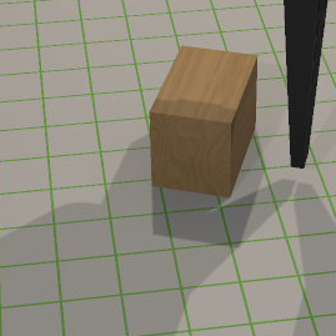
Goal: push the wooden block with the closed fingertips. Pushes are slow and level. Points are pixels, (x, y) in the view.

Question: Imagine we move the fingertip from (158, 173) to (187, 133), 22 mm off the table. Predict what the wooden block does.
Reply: It slides along with almost no turn.
